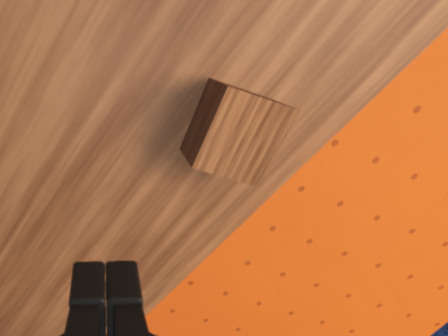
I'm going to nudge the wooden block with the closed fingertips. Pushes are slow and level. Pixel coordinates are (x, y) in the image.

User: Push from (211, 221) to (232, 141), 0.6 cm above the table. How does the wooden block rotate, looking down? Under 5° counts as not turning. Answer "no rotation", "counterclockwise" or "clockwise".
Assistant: counterclockwise
